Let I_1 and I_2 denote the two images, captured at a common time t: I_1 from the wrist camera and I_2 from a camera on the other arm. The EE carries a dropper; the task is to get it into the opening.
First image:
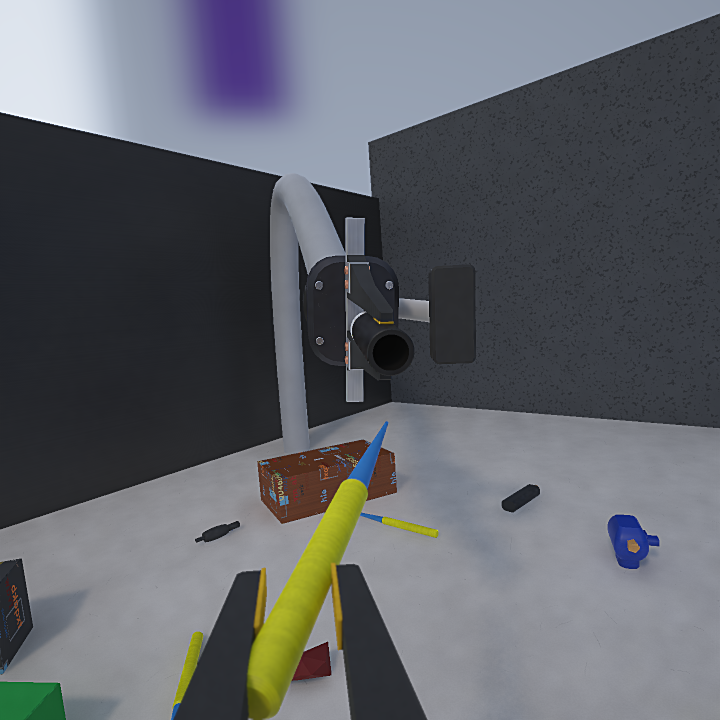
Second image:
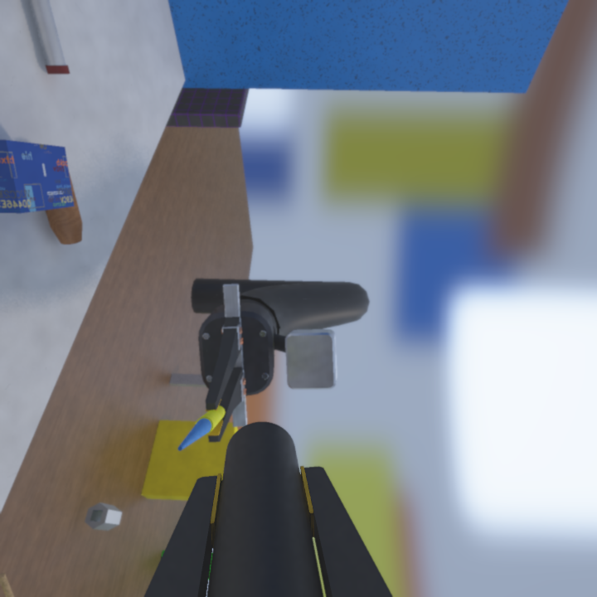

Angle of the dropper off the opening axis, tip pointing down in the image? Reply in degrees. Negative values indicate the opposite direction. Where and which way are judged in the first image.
-1

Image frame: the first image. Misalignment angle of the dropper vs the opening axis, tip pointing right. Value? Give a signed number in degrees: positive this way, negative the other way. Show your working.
Tip at [386, 422]
50 mm back along its center line: [354, 490]
If it were straight, that would be at [422, 490]
The difference has a component of 65.5 px left
At about 3.86 px/mm, that's 65.5 / 3.86 = 17.0 mm
Its tail end leans asin(17.0 / 50) = 20° that way, so its tip points right
Final answer: 20

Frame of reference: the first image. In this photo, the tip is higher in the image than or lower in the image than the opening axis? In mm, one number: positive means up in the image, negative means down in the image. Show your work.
Tip at [386, 422], opening at [390, 352]
Gap along the axis ≈ 11.5 mm
Pushed straight in, it lands at [381, 412]
Its miss has a component of 59.4 px down in the image
Scale that way ≈ 2.58 px/mm
Offset = 59.4 / 2.58 = 23.0 mm
Final answer: -23.0
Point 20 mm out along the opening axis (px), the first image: [402, 364]
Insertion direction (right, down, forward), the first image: [-0.11, -0.24, 0.96]
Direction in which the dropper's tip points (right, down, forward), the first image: [0.23, -0.24, 0.94]
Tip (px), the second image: [179, 448]
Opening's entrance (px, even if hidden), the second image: [261, 453]
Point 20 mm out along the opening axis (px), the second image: [260, 418]
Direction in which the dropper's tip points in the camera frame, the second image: [0.09, -0.17, -0.98]
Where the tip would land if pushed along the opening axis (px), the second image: [171, 472]

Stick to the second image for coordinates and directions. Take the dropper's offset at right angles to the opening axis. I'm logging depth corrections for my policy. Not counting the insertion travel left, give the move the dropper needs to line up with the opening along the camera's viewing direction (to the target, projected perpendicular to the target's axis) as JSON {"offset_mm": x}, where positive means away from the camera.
{"offset_mm": -8.3}
